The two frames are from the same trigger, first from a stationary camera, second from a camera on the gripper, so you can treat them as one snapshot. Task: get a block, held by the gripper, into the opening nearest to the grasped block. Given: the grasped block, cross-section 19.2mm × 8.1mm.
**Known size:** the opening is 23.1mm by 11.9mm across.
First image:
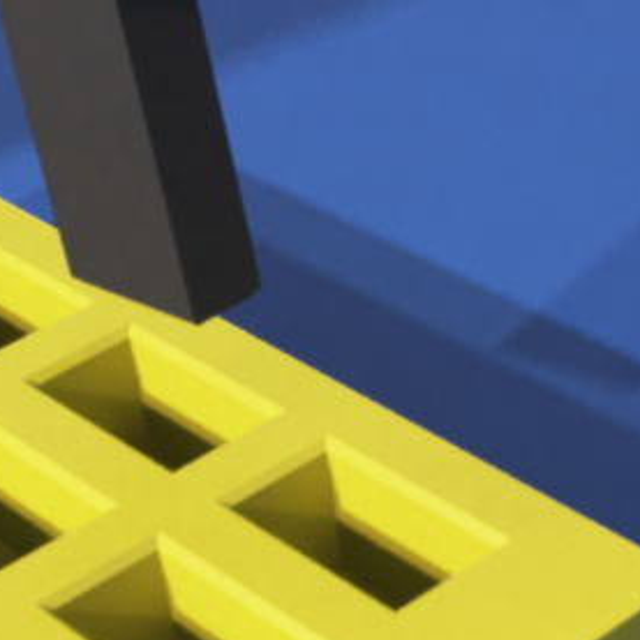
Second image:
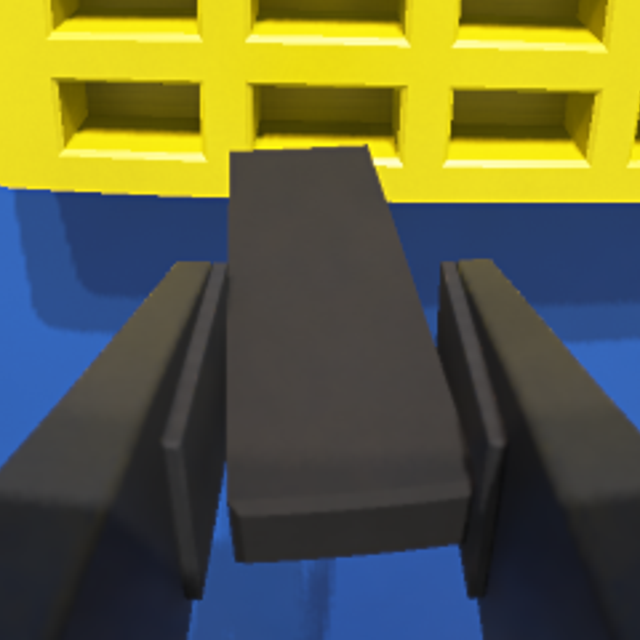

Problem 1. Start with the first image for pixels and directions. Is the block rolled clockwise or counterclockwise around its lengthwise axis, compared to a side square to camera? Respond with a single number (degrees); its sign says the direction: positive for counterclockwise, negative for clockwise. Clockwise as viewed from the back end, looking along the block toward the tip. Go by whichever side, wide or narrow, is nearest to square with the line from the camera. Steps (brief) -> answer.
Across its tip, its midline runs from [140, 304] to [191, 276]
Square to the camera, that would run from [134, 298] to [198, 282]
So it's rolled about 32° counterclockwise
So: 32
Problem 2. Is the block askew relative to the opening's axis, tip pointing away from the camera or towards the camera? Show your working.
Tip at [166, 290]
20 mm back along its center line: [116, 91]
If it were straight, that would be at [131, 96]
The difference has a component of 8.5 px away from the camera
At about 4.92 px/mm, that's 8.5 / 4.92 = 1.7 mm
Its back end leans asin(1.7 / 20) = 5° that way, so its tip points towards the camera
So: towards
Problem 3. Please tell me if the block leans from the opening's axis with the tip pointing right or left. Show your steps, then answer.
Tip at [166, 290]
20 mm back along its center line: [116, 91]
If it were straight, that would be at [131, 96]
The difference has a component of 13.4 px left
At about 11.29 px/mm, that's 13.4 / 11.29 = 1.2 mm
Its back end leans asin(1.2 / 20) = 3° that way, so its tip points right
So: right
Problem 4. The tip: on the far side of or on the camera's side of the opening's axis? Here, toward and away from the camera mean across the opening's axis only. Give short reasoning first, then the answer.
The first image: tip at [166, 290], opening at [149, 394]
The second image: tip at [299, 170], opening at [325, 125]
Let g be the gap along the axis, d the offset away from the first image's camera, and s the offset to the right in the first image
s ≈ 3.4 mm
In the first image it looks 9.3 mm out along the axis: 0.84 g + 0.54 d = 9.3
In the second image it looks -3.6 mm across the axis (right is positive): 0.85 d - 0.53 s = -3.6
Solving: g = 12.4 mm, d = -2.1 mm
So: camera's side
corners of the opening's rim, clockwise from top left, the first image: [32, 379], [128, 329], [271, 411], [173, 466]
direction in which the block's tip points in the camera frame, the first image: [0.17, 0.83, 0.54]
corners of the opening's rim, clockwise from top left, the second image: [250, 87], [402, 90], [397, 161], [251, 157]
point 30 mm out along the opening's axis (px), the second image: [323, 224]
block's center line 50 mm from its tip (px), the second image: [336, 417]
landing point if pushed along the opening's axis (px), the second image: [302, 134]
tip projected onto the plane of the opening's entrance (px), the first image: [186, 400]
